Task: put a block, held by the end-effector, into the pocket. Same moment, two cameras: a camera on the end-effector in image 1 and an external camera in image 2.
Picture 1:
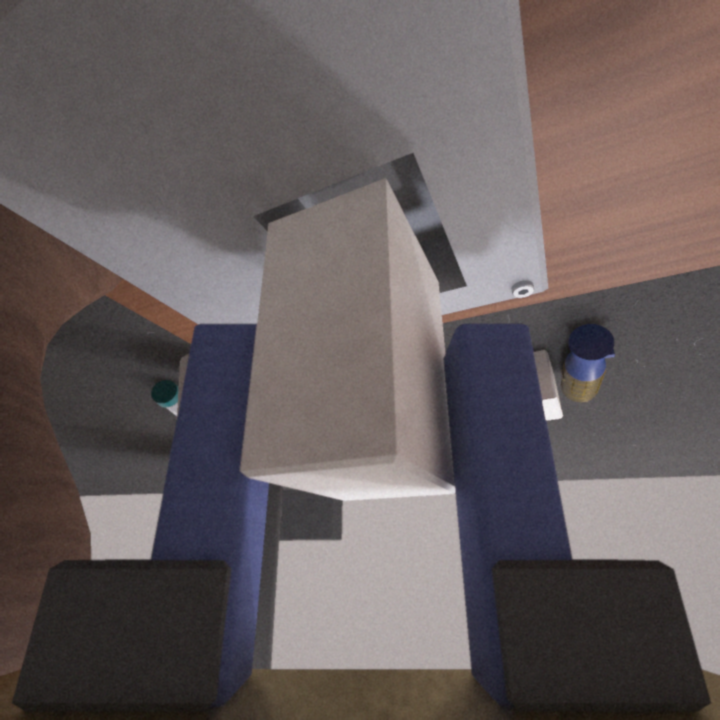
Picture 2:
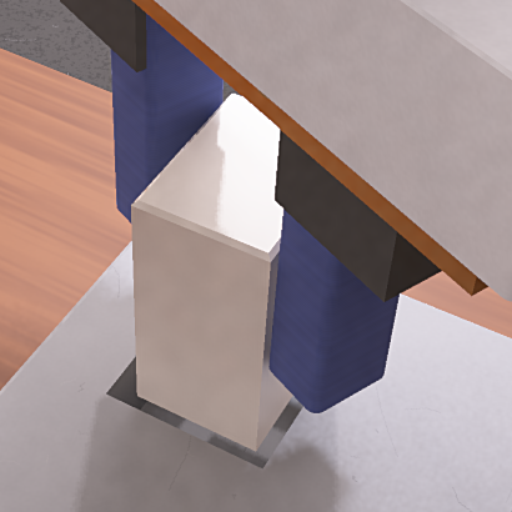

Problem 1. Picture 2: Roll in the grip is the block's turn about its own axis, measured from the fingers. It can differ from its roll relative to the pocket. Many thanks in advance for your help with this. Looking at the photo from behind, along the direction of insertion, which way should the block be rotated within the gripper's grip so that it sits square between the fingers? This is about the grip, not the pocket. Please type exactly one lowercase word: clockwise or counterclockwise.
clockwise
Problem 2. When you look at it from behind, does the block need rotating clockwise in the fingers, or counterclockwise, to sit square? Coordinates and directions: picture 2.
clockwise
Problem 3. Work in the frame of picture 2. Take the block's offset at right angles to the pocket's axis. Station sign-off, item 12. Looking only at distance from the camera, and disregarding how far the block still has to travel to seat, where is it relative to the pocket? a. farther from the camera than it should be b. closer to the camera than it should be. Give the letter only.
b
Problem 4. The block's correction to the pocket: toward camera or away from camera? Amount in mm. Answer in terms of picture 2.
Away from camera, 2 mm.
